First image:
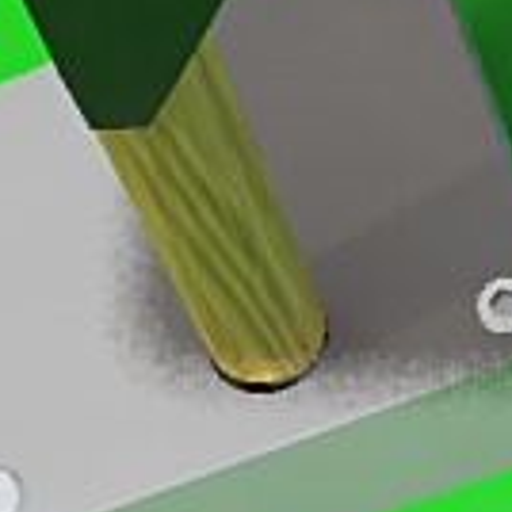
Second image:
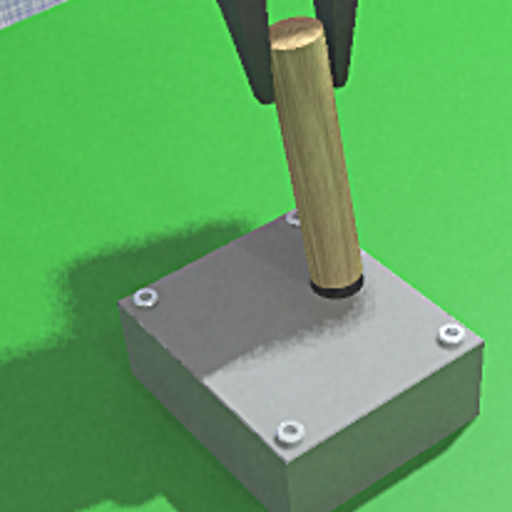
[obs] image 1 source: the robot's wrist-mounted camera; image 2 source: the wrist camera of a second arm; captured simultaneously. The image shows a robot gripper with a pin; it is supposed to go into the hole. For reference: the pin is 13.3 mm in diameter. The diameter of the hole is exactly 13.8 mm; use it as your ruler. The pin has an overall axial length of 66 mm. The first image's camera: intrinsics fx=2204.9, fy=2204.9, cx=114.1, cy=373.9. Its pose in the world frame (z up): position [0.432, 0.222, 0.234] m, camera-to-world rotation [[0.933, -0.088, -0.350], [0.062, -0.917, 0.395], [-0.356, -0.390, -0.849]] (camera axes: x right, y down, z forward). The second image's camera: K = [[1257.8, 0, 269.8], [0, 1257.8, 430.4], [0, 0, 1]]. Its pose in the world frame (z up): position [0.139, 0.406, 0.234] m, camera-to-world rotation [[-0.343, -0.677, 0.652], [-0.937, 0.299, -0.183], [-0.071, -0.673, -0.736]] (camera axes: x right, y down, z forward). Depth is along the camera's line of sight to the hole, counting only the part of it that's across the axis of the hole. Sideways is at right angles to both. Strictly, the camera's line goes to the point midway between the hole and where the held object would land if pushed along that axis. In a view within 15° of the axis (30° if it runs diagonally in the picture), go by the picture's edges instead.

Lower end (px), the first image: (266, 328)
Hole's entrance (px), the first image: (268, 336)
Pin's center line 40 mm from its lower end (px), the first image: (166, 114)
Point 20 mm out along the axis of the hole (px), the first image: (209, 256)
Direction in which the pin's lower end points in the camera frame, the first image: [0.29, 0.48, 0.83]
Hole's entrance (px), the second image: (336, 280)
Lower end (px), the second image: (336, 271)
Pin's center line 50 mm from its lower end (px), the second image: (304, 96)
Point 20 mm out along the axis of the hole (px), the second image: (334, 217)
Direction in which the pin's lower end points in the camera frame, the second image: [0.18, 0.68, 0.71]
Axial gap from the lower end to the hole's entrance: 3 mm
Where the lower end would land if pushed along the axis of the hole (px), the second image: (336, 279)
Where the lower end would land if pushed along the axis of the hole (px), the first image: (273, 338)
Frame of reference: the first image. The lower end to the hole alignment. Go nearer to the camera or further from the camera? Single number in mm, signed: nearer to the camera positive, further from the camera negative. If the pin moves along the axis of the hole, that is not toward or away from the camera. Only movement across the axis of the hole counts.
-1
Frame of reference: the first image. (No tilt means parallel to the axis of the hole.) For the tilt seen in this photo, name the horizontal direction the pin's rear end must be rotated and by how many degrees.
Left, 6°
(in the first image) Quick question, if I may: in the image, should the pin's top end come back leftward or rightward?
It should come back 6° leftward.
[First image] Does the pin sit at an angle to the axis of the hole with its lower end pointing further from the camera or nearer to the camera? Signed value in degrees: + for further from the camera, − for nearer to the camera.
-2
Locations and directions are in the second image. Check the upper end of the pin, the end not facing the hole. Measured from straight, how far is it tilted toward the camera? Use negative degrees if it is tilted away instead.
-2°
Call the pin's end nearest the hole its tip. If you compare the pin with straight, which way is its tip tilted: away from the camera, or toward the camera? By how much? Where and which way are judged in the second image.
Toward the camera, 2 degrees
